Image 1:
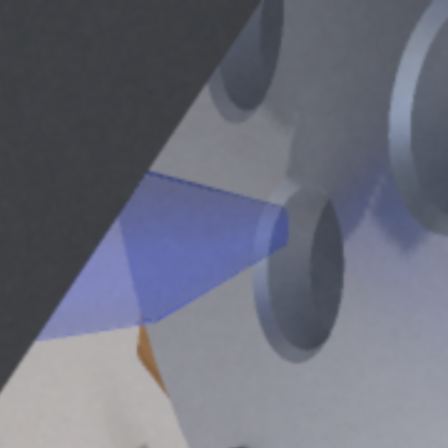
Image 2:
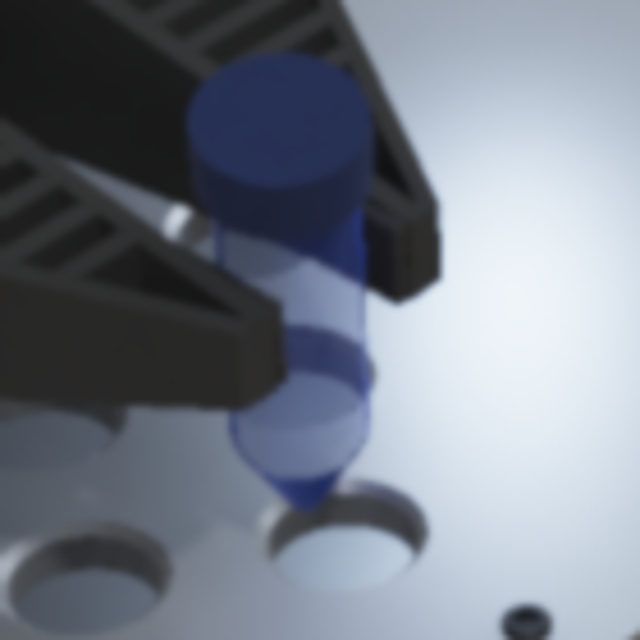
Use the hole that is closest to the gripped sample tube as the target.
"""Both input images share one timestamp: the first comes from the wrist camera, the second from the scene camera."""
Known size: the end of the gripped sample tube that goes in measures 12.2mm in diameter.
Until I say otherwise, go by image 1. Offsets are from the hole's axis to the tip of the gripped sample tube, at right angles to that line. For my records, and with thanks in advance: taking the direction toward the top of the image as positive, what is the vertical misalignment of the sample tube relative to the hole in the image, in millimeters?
+3.7 mm

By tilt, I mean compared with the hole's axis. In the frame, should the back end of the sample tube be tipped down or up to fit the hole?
up

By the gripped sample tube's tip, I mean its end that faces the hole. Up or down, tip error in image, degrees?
Up 3°

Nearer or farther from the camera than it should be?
nearer

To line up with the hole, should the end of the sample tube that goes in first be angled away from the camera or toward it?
away

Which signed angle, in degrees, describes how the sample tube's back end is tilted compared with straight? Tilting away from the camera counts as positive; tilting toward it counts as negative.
+12°

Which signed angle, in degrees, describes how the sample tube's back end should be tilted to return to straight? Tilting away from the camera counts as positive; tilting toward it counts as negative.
-12°
